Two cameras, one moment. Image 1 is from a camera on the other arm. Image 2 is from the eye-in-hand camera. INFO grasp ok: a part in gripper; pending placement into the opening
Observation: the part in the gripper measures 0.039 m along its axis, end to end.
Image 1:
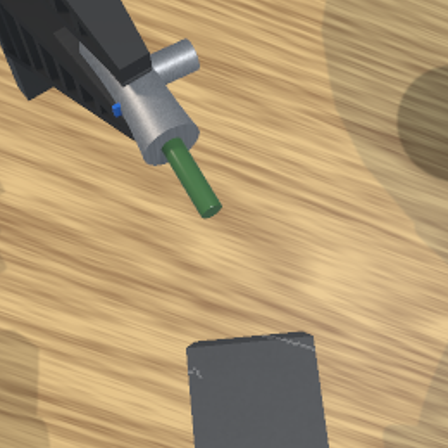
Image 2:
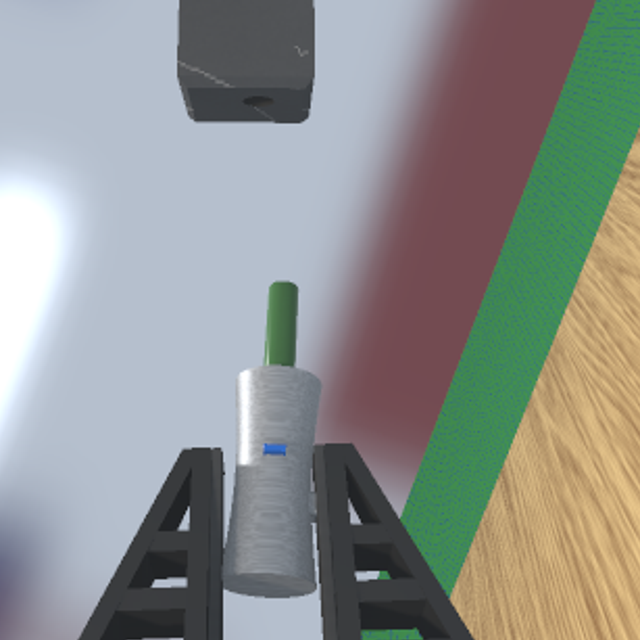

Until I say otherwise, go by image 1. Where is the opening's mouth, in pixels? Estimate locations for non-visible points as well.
[233, 356]

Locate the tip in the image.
[212, 211]

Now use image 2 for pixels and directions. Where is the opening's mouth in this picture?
[258, 101]

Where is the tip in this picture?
[283, 288]

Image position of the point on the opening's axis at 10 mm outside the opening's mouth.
[258, 168]

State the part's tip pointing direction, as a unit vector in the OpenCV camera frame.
[0.05, -0.81, 0.59]

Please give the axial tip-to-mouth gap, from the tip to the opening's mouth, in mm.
27.1 mm

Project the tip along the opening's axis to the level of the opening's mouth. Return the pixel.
[284, 99]

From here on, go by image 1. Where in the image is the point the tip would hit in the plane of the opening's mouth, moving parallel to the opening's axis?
[227, 363]

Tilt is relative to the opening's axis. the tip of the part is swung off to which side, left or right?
right

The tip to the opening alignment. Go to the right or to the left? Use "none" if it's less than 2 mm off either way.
none

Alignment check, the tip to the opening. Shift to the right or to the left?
right

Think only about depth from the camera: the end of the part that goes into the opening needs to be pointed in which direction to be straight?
Toward the camera

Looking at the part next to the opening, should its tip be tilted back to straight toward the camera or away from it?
Its tip should be tilted back toward the camera.

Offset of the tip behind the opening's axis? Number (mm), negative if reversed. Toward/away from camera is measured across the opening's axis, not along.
+3.7

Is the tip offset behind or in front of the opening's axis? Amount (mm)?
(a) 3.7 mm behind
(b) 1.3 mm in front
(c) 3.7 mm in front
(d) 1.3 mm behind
a

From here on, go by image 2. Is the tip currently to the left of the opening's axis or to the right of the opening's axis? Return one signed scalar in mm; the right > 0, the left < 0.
+3.7

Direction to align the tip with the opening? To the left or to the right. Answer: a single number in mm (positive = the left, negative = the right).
+3.7
